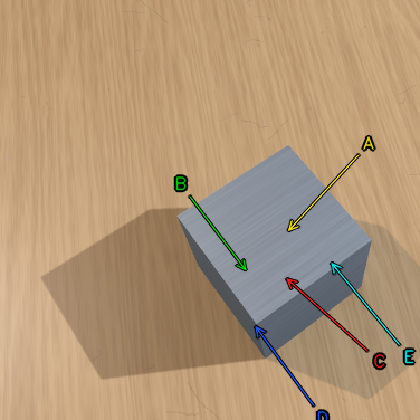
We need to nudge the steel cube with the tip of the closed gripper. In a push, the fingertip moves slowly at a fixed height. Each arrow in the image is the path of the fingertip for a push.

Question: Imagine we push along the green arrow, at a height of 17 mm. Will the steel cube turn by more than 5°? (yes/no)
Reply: yes
